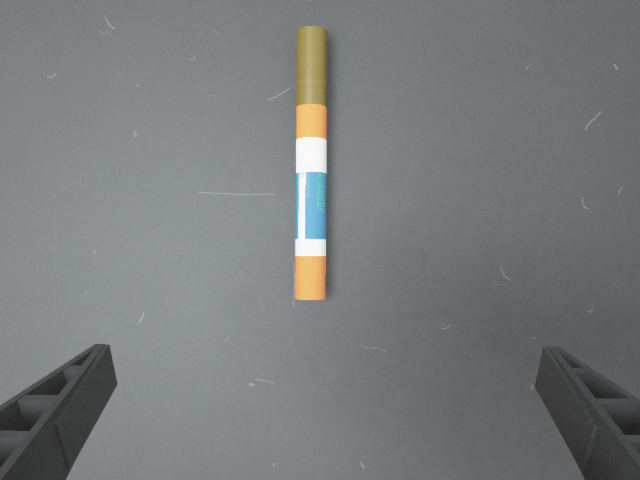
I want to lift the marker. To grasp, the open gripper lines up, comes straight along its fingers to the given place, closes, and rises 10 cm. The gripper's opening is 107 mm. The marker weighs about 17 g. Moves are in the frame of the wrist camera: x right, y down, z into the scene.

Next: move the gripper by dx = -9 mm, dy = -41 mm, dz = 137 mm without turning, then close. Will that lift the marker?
Yes
